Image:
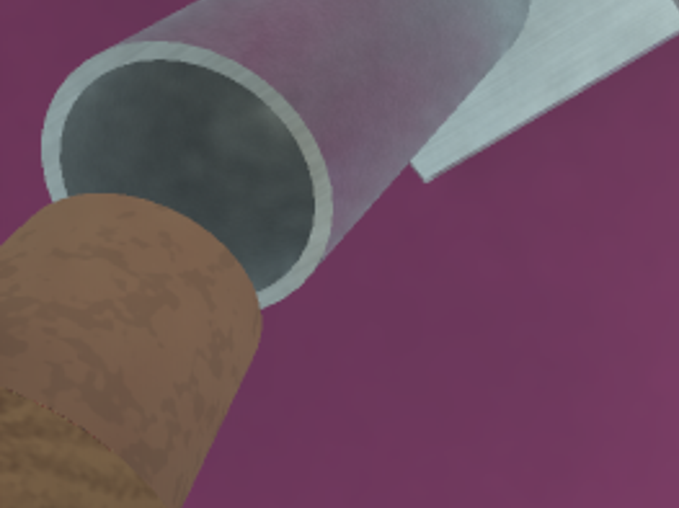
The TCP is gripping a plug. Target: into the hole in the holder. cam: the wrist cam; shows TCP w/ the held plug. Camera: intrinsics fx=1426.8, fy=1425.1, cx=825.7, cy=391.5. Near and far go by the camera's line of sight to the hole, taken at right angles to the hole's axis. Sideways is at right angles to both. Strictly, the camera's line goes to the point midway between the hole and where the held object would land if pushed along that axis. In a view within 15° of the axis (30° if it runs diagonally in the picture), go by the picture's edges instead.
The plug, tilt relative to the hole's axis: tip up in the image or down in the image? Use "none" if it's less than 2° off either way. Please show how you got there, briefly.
Tip at [138, 299]
10 mm back along its center line: [77, 383]
If it were straight, that would be at [68, 362]
The difference has a component of 22.4 px down in the image
At about 16.49 px/mm, that's 22.4 / 16.49 = 1.4 mm
Its back end leans asin(1.4 / 10) = 8° that way, so its tip points up in the image
Answer: Up
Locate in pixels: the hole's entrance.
[188, 184]
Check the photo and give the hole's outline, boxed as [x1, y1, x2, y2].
[60, 60, 314, 298]
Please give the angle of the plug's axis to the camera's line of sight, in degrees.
42°
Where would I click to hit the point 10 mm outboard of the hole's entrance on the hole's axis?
[128, 232]
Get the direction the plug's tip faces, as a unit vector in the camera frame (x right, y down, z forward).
[0.02, -0.61, 0.80]
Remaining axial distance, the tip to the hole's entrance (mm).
13.0 mm
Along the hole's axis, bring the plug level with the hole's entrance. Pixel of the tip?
[213, 231]
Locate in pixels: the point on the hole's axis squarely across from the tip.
[109, 248]
